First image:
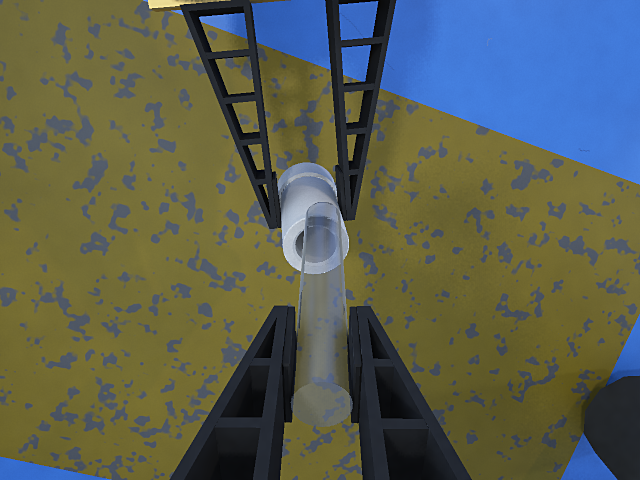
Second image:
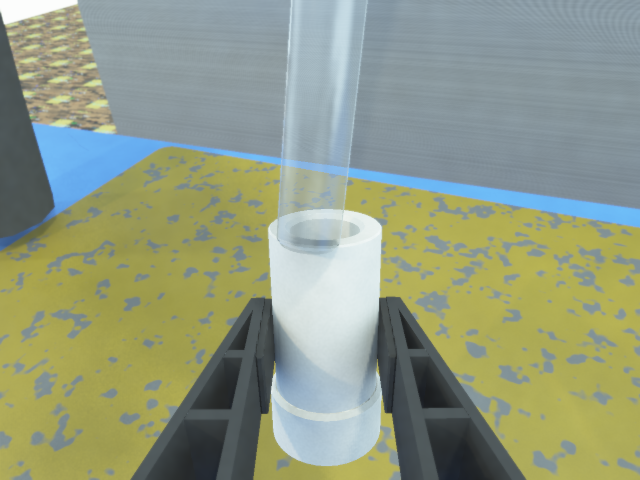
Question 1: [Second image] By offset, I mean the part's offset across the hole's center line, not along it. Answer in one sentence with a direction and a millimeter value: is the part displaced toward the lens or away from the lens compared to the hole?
It is displaced 13.1 mm toward the lens.
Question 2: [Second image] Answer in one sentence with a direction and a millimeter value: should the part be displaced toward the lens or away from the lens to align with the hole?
It should be displaced 13.1 mm away from the lens.
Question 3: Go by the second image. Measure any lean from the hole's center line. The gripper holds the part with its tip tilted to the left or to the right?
The tip is tilted to the left.
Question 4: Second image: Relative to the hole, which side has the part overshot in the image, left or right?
Left
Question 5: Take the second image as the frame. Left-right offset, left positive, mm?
3.8 mm
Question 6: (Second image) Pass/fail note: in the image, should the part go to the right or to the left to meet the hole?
To the right
